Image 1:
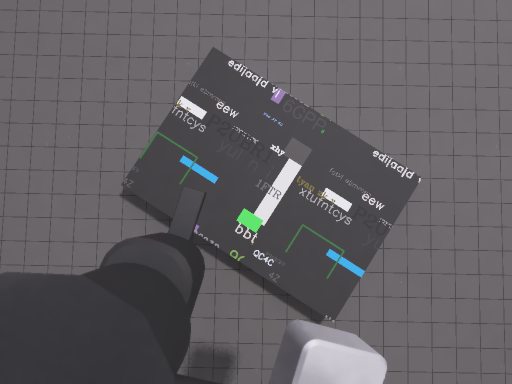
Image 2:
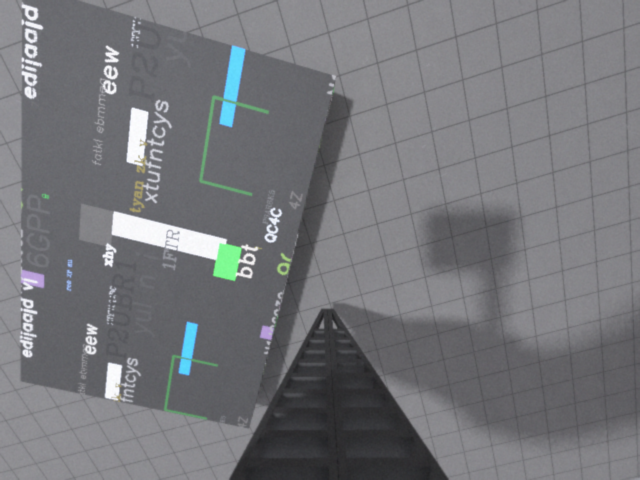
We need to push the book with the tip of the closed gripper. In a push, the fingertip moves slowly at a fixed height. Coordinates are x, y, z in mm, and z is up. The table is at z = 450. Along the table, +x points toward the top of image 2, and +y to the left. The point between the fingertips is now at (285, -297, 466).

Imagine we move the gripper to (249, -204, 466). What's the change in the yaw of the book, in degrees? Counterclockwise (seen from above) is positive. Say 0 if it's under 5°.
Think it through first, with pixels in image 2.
The push goes from (327, 311) to (183, 361).
In image 2, it goes mostly left.
The center of mass is at (169, 243). Projected to the push's height, it's at (165, 245).
The push's line passes below the center of mass.
Pushing left, below the center of mass, turns it clockwise.
Answer: -25

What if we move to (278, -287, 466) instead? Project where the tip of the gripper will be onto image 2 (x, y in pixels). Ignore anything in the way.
(311, 321)
